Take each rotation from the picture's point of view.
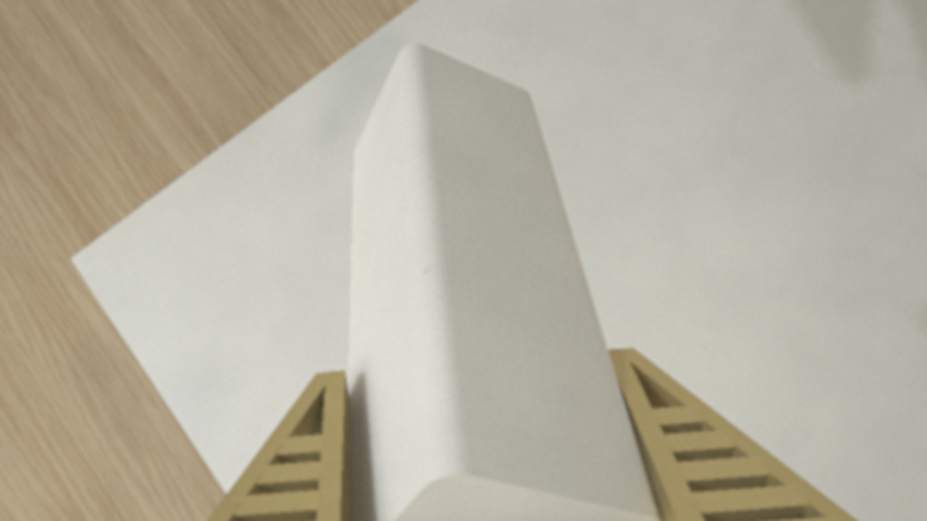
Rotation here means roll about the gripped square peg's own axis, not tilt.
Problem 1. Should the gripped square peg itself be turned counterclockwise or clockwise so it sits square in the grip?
Counterclockwise
